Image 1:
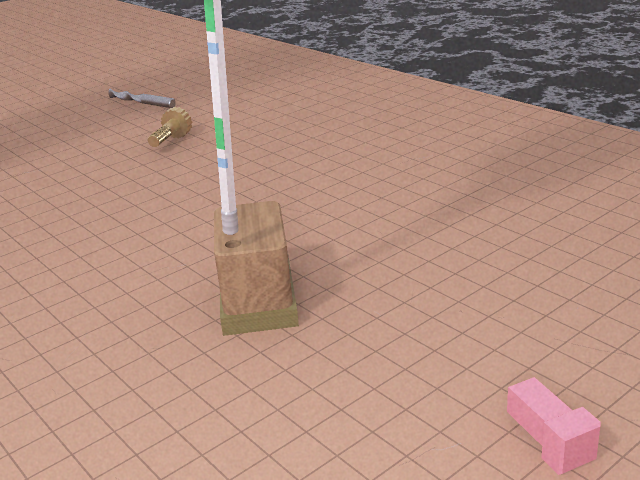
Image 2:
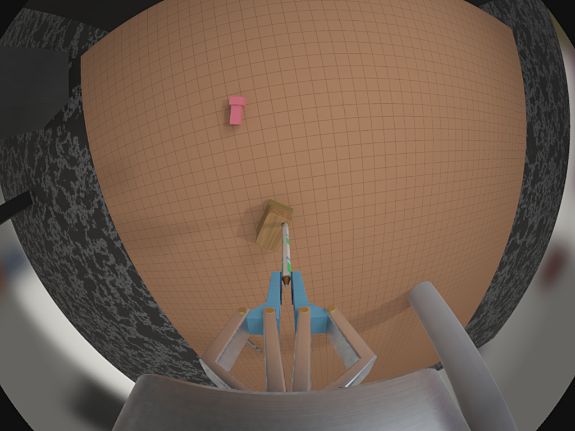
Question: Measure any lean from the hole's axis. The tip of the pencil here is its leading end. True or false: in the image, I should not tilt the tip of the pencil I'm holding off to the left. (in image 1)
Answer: True
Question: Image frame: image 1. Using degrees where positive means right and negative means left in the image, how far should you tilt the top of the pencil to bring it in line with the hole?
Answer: -3°
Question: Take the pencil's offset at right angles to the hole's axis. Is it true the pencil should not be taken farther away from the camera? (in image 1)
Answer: No
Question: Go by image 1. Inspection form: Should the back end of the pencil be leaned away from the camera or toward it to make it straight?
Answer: The back end should be leaned 7° away from the camera.
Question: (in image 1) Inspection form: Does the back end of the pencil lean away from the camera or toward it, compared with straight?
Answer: The back end leans 7° toward the camera.
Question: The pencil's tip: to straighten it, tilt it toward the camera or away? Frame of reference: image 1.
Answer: Toward, by 7°.
